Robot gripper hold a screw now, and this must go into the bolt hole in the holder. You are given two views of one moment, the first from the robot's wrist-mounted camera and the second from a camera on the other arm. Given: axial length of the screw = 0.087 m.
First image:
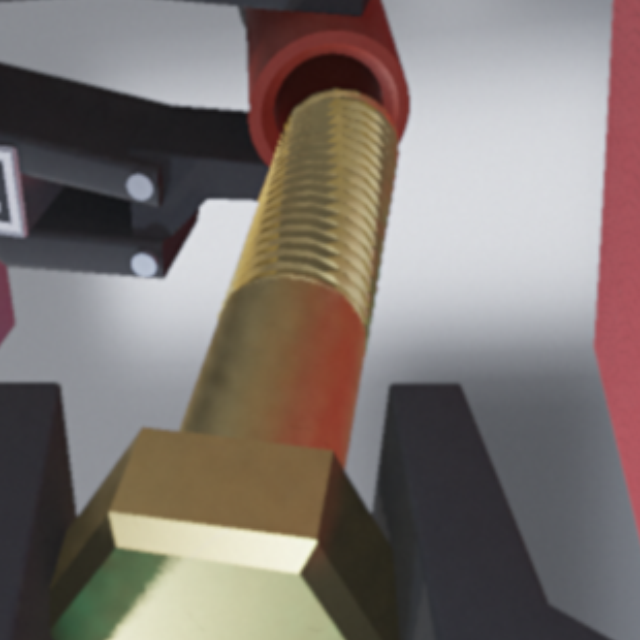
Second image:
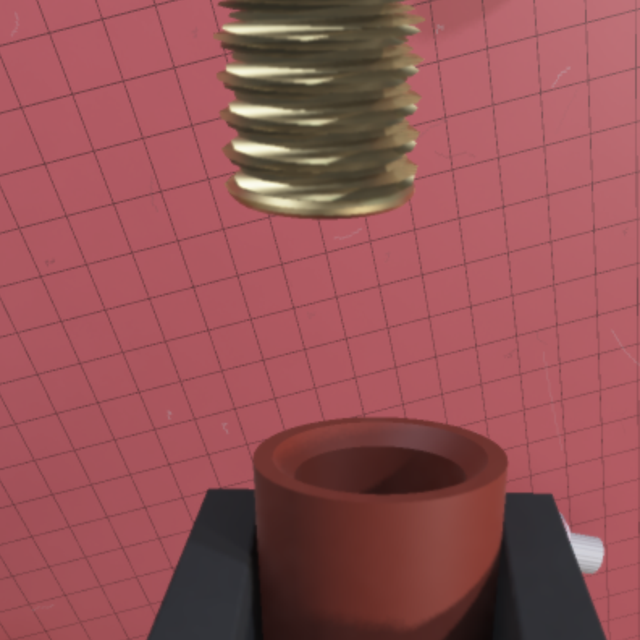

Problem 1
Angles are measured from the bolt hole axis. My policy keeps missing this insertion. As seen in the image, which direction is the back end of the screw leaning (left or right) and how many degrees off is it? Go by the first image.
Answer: Left, 11 degrees

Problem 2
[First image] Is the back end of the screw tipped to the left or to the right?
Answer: left

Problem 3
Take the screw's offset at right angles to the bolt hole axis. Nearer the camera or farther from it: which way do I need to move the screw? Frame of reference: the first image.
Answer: Farther from it.
